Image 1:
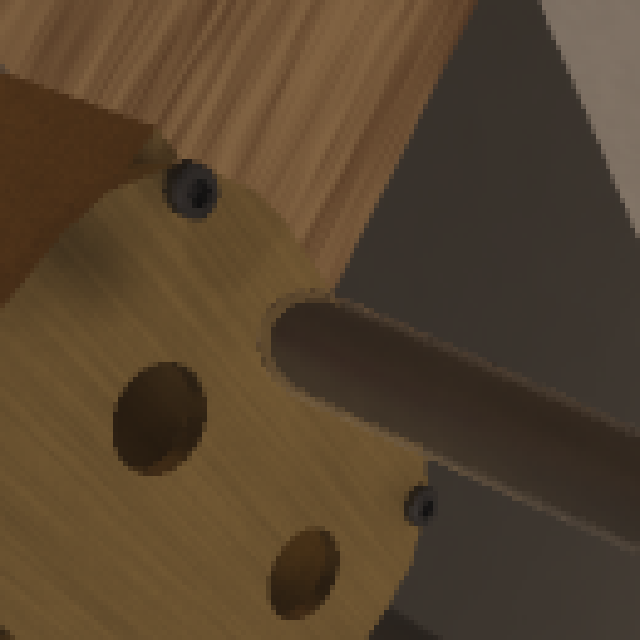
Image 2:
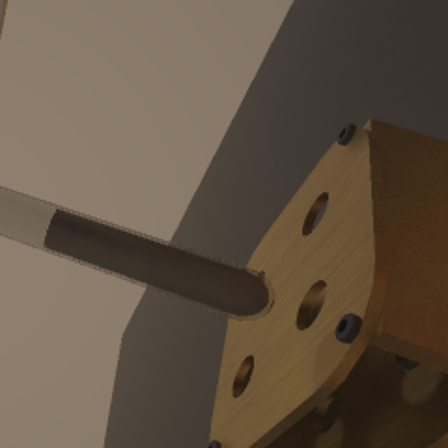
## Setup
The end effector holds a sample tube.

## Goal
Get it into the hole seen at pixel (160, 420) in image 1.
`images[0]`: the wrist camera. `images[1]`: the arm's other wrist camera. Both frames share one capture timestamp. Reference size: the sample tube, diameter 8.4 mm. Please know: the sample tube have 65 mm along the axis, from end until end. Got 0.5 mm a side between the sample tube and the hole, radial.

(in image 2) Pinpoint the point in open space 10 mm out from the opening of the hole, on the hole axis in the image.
(250, 282)
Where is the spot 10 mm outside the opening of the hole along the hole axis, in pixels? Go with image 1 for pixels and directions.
(260, 461)
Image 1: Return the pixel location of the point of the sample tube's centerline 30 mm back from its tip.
(605, 476)
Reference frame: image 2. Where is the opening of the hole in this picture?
(310, 305)
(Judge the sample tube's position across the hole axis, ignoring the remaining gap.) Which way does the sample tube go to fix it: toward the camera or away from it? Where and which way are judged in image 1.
Away from the camera, 2 mm.
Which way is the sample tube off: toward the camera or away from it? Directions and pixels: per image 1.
Toward the camera, 2 mm.
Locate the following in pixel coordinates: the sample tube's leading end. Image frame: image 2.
(272, 304)
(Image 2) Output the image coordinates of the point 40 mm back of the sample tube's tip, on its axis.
(33, 221)
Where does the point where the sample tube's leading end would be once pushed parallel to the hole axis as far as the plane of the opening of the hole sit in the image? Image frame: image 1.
(188, 294)
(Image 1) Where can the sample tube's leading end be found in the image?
(272, 326)
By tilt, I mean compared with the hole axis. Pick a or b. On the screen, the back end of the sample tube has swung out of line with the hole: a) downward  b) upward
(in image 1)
a
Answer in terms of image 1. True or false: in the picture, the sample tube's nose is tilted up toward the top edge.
True
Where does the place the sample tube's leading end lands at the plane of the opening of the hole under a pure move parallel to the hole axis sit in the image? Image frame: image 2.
(328, 325)
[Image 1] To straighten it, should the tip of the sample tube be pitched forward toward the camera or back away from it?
The tip should be pitched back away from the camera.
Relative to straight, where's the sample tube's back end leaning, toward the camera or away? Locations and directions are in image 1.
It's leaning away from the camera.
